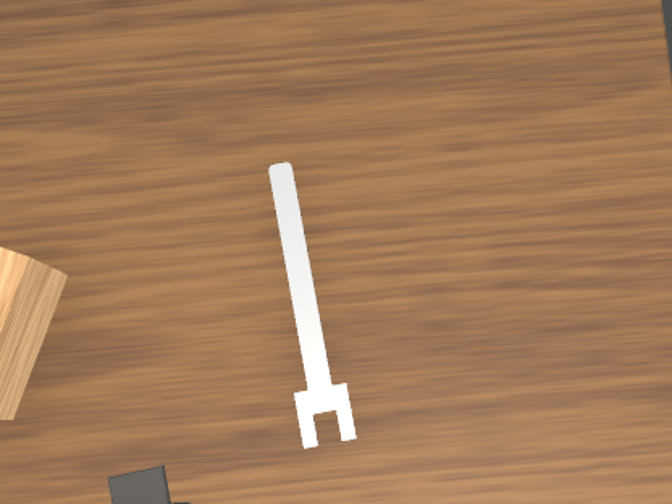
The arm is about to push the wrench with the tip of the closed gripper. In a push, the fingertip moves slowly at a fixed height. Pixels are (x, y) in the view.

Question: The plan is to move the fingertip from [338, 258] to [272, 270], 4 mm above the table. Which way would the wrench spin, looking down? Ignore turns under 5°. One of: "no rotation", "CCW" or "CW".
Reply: CCW
